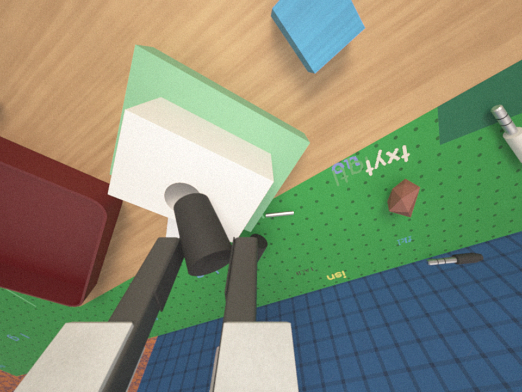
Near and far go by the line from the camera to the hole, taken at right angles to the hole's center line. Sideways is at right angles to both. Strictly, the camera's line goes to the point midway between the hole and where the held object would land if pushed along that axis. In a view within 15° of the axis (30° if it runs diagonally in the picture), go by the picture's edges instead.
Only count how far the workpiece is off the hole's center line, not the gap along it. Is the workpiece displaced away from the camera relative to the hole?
No

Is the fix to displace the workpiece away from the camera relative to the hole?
Yes

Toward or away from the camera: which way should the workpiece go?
Away from the camera

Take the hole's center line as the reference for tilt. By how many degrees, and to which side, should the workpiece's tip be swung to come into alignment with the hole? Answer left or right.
34 degrees, right

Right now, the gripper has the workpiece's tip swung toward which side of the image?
Left

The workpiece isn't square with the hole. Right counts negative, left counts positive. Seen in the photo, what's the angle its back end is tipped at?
-34°

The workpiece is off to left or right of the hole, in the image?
Right

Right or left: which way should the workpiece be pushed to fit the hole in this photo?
It should be pushed to the left.

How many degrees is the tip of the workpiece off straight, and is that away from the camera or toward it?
6°, toward the camera
